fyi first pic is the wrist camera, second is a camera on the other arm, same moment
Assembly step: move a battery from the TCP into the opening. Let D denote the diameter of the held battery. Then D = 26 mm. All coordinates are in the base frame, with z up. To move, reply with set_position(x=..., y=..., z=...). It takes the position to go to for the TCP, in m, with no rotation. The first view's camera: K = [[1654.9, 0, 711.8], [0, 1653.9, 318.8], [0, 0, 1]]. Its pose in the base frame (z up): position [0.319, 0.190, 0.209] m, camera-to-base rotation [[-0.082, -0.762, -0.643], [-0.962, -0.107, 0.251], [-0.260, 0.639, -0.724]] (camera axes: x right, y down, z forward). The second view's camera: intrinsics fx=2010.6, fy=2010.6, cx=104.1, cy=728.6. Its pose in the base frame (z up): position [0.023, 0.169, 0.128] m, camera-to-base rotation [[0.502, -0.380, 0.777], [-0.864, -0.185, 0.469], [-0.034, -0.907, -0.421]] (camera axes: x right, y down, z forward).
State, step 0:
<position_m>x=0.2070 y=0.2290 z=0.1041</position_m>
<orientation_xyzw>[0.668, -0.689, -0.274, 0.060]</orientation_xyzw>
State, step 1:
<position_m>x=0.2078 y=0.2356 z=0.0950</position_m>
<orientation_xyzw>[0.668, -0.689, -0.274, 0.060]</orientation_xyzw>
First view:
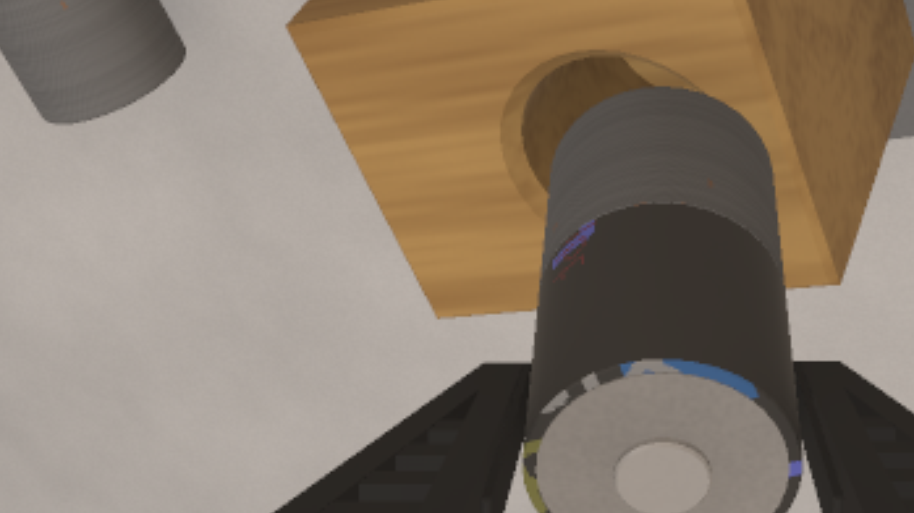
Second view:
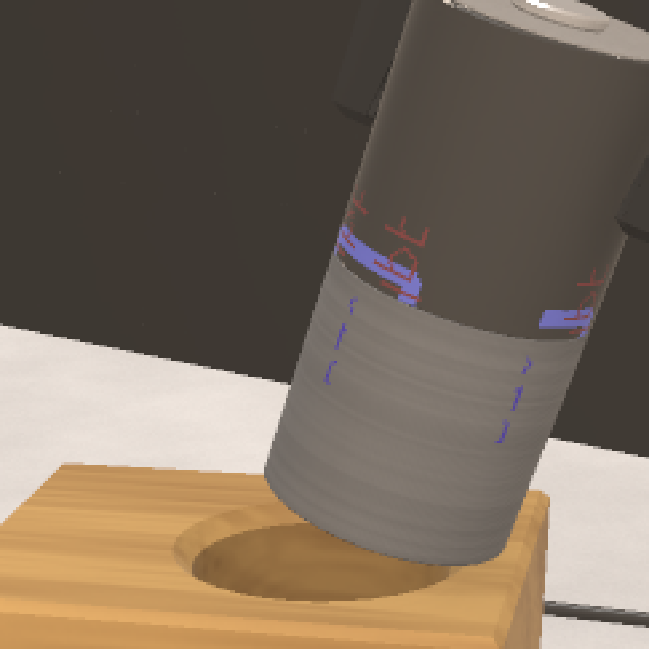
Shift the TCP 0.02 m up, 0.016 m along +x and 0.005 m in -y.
set_position(x=0.2238, y=0.2306, z=0.1150)

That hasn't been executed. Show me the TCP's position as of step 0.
x=0.2070 y=0.2290 z=0.1041

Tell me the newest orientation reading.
[0.668, -0.689, -0.274, 0.060]
